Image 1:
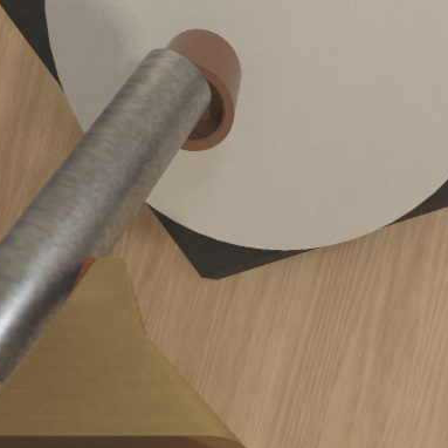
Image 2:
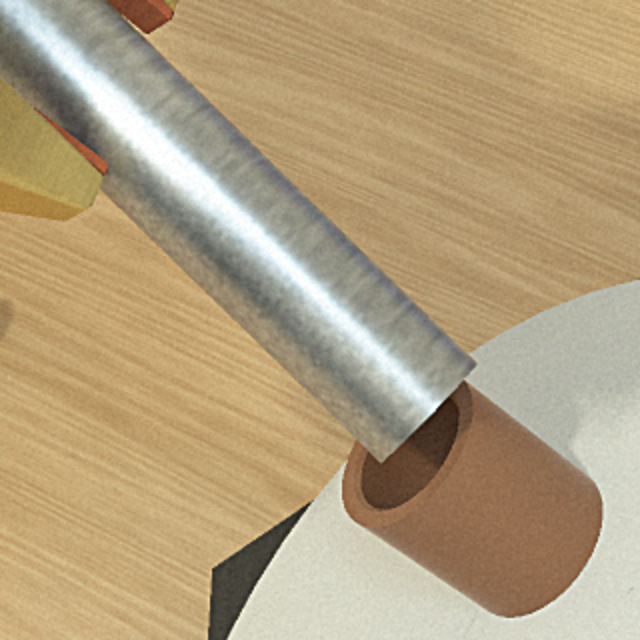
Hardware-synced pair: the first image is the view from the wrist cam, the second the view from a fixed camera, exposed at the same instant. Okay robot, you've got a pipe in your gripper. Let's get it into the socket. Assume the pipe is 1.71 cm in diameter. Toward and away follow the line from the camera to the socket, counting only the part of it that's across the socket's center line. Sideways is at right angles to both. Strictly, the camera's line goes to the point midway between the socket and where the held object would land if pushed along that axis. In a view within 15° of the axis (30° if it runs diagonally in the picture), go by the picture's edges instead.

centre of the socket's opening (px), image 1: (188, 109)
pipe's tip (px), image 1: (178, 81)
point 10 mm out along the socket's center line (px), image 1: (182, 127)
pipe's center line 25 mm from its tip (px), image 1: (121, 160)
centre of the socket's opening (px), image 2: (405, 448)
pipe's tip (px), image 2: (428, 413)
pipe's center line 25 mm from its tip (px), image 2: (283, 271)
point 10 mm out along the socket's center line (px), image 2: (351, 408)
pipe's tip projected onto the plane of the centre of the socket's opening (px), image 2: (454, 432)
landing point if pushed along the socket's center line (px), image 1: (181, 74)
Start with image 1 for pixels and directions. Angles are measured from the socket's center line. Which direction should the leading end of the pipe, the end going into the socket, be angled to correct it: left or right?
left
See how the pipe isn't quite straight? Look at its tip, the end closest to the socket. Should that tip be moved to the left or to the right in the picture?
Left
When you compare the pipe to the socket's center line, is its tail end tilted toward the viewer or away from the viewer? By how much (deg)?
away, 30°
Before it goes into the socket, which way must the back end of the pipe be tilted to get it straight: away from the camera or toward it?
The back end must be tilted 30° toward the camera.
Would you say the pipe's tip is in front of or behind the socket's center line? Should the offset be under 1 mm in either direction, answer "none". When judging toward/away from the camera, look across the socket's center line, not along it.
in front
